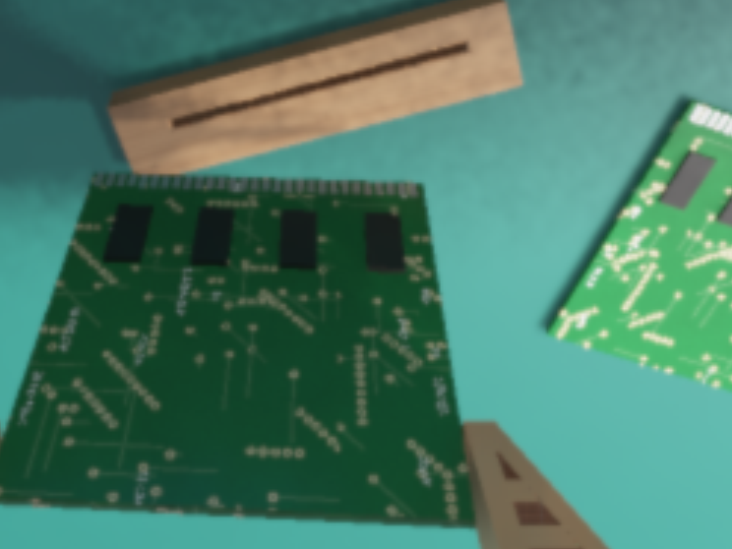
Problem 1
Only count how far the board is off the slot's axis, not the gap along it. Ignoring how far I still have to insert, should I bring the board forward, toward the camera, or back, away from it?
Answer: I should bring it forward.

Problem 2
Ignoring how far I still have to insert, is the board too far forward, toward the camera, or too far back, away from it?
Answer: It's too far back.

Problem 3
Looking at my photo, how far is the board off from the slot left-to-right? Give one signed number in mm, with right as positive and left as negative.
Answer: -11.9 mm

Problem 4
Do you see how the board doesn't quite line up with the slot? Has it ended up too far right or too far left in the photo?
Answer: It's ended up too far left.

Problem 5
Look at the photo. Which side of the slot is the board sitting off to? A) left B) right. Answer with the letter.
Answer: A

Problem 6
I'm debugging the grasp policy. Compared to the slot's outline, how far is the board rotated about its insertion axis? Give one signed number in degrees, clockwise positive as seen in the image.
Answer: 17°

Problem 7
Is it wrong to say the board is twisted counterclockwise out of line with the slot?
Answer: Yes

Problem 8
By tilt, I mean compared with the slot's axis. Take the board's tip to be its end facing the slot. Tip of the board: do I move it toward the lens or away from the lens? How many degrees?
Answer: Away from the lens, 6°

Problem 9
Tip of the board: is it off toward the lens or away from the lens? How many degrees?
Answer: Toward the lens, 6°

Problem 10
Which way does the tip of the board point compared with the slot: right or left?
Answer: Right
